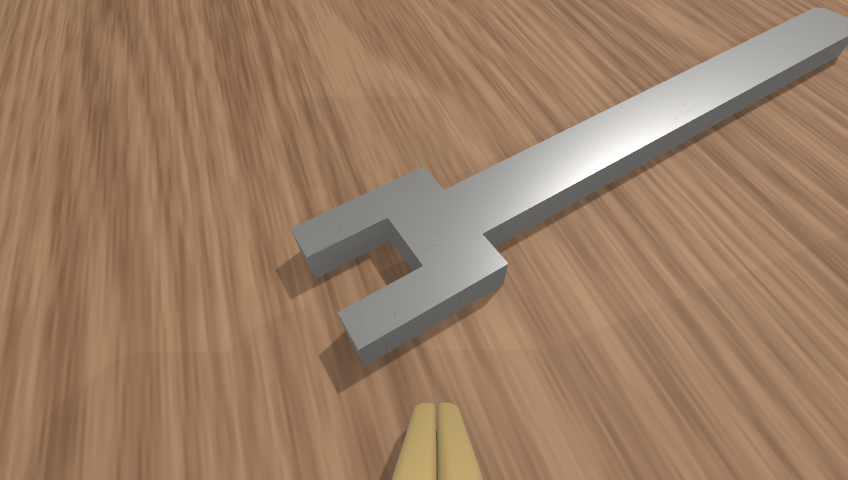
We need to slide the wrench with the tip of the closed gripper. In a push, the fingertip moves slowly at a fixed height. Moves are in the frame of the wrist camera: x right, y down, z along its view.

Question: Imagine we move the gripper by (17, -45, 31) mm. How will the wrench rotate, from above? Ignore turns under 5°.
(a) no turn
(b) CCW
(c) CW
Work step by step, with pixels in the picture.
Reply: The push goes from (436, 415) to (490, 218).
In the picture, it goes mostly up.
The center of mass is at (610, 144).
The push's line passes left of the center of mass.
Pushing up, left of the center of mass, turns it clockwise.
Answer: c

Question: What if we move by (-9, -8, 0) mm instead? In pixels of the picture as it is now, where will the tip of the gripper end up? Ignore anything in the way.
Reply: (397, 376)
